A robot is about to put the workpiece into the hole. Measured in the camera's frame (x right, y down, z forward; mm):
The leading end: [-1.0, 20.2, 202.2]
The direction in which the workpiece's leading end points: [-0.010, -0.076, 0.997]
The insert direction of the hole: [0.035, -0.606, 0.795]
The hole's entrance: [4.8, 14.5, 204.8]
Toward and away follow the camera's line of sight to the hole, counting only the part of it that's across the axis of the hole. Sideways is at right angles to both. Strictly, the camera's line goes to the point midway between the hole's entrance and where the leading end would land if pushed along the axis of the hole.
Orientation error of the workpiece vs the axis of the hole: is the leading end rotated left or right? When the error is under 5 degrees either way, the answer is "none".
none
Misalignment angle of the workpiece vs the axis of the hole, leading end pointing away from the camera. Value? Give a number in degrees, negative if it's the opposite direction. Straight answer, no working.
33.0
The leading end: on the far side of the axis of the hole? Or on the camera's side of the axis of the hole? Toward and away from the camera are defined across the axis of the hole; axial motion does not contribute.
Far side
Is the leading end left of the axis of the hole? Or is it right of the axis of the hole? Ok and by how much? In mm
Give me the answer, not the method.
Left, 5.4 mm
